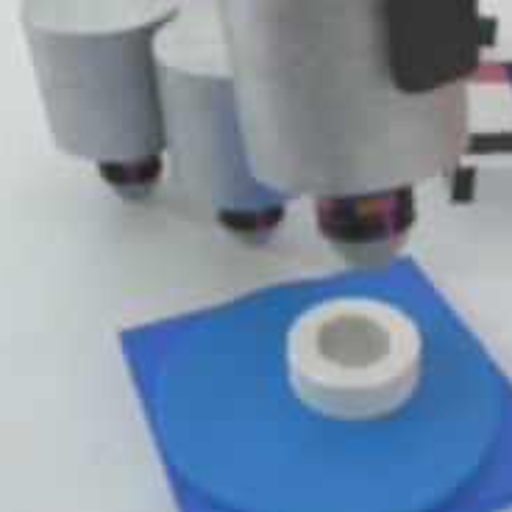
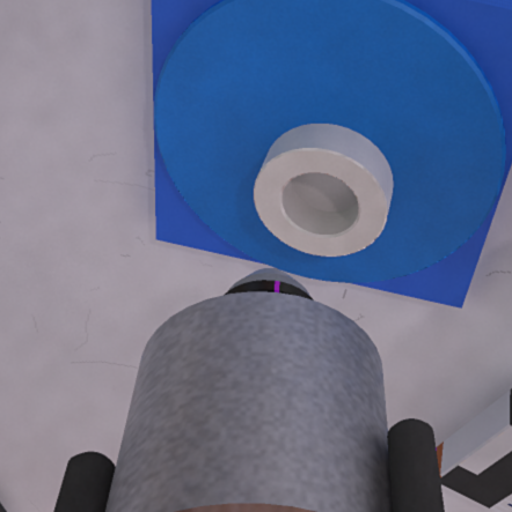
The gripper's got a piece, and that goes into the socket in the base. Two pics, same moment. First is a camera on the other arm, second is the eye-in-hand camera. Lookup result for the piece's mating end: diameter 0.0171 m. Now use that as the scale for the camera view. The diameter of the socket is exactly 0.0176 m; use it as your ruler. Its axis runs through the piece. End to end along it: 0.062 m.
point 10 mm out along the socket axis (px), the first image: (354, 307)
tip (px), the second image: (269, 286)
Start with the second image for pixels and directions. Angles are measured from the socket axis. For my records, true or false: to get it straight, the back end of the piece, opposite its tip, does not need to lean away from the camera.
False
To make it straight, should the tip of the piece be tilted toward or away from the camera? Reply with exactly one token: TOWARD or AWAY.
TOWARD
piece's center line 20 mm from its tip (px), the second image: (264, 361)
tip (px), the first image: (371, 259)
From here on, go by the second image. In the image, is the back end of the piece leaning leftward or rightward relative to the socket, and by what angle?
Rightward, 11°
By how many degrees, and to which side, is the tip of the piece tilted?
11° to the left
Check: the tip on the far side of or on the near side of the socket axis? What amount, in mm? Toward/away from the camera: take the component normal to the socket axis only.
2.1 mm to the far side
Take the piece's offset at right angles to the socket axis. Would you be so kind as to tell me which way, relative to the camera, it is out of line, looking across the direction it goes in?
Away from the camera
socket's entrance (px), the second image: (319, 206)
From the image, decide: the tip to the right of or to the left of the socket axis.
left
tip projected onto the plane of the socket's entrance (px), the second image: (298, 206)
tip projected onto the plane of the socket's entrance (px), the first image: (368, 351)
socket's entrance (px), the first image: (354, 339)
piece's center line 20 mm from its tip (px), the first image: (360, 169)
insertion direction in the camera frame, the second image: [0.15, -0.63, 0.76]
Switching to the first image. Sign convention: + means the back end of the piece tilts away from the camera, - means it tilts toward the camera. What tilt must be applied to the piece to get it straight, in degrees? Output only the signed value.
-9
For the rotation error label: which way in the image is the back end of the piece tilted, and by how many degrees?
Left, 7°
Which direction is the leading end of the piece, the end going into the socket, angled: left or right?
right
